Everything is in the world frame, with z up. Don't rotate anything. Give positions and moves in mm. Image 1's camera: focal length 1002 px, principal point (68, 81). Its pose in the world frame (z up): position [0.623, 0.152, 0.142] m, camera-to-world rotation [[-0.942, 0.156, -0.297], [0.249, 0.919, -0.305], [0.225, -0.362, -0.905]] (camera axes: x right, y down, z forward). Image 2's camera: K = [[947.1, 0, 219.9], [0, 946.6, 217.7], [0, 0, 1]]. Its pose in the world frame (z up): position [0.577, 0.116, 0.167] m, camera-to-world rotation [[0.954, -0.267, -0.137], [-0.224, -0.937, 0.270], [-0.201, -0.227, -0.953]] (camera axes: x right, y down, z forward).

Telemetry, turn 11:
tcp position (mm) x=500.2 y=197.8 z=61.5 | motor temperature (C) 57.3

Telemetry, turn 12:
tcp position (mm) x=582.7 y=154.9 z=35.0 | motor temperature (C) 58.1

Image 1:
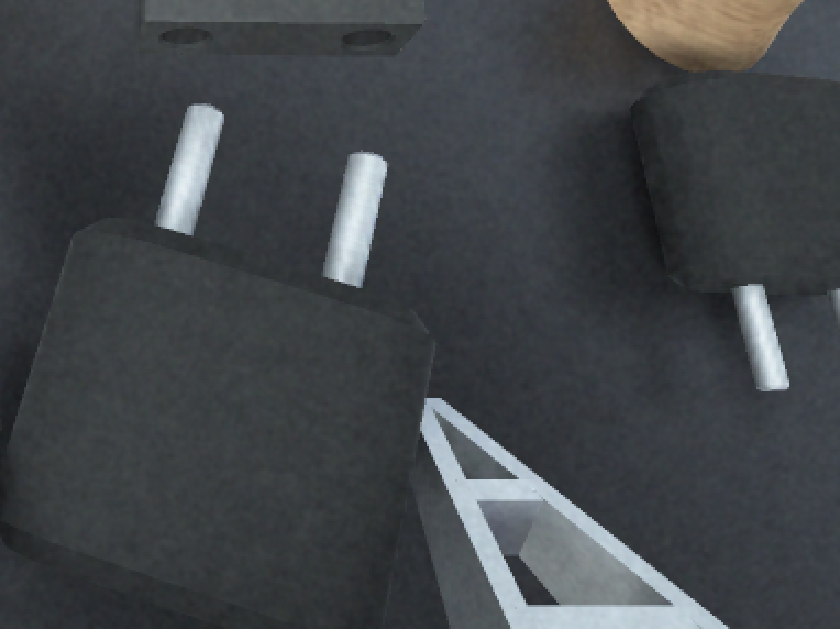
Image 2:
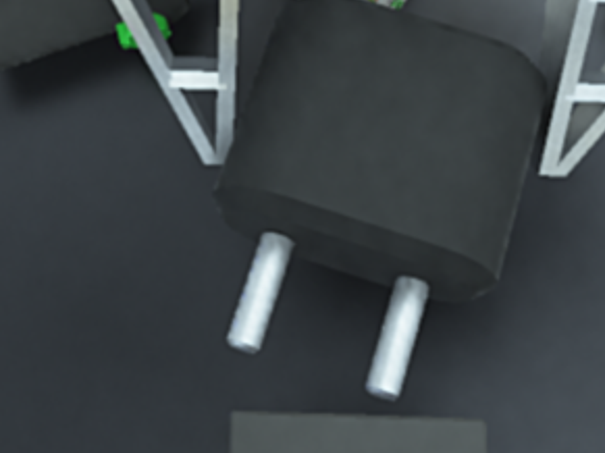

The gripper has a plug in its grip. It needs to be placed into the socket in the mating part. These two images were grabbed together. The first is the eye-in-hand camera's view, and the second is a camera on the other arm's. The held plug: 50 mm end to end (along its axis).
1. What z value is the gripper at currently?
35.0

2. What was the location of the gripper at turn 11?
x=500.2 y=197.8 z=61.5
